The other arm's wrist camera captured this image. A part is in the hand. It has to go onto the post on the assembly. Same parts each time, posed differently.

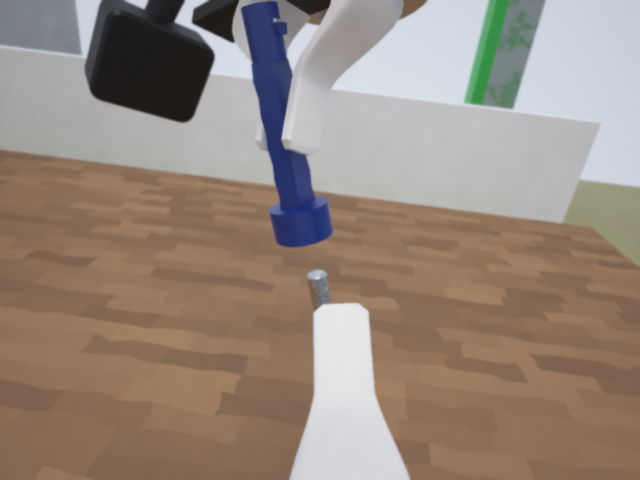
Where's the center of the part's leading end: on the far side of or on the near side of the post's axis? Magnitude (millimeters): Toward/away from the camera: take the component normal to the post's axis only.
near side, 1.3 mm
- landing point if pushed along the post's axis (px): (312, 275)

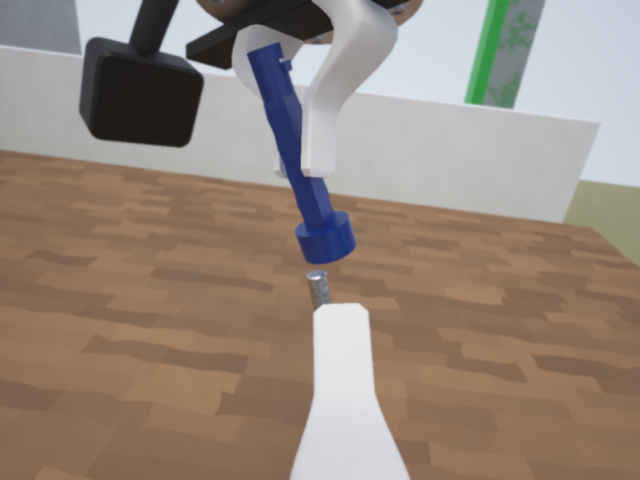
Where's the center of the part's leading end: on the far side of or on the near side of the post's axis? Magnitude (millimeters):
far side, 5.1 mm
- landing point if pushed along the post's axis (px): (332, 263)

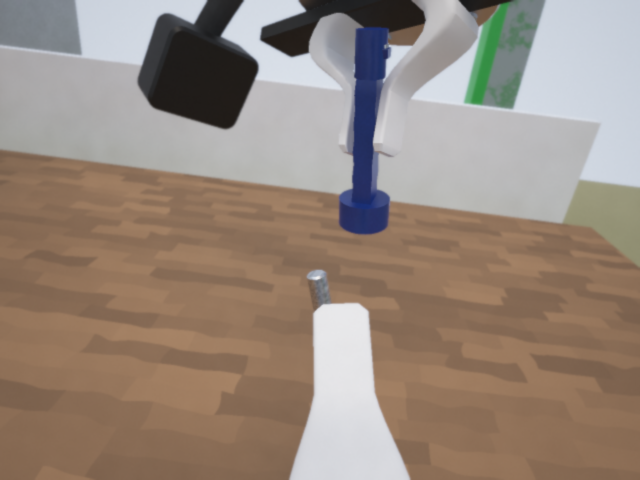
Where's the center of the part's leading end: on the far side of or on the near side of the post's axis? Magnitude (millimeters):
far side, 22.8 mm
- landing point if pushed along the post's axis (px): (365, 239)
